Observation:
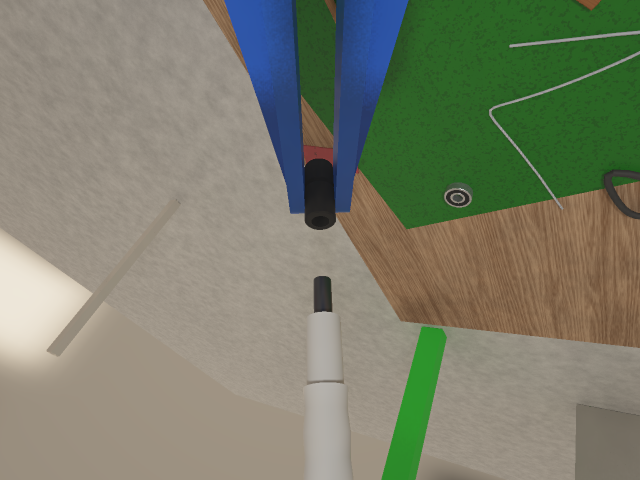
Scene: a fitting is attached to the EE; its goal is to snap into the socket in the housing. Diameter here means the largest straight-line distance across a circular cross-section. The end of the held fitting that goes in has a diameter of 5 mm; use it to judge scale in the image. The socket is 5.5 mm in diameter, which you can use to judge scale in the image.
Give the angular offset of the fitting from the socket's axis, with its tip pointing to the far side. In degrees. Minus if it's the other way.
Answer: 0.0
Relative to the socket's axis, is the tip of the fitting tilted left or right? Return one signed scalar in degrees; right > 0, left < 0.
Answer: 0.0
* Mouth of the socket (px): (320, 221)
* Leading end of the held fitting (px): (322, 279)
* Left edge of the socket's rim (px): (311, 221)
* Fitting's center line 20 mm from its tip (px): (324, 351)
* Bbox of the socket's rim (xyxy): [311, 216, 329, 226]
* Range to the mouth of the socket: 11.9 cm
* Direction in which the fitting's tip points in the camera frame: [-0.02, -0.83, 0.56]
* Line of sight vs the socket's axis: 53.3°
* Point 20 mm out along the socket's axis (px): (322, 279)
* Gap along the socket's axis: 20 mm
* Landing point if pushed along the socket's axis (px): (320, 221)
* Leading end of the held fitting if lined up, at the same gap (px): (322, 279)
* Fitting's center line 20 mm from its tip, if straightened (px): (324, 351)
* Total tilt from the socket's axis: 0.0°
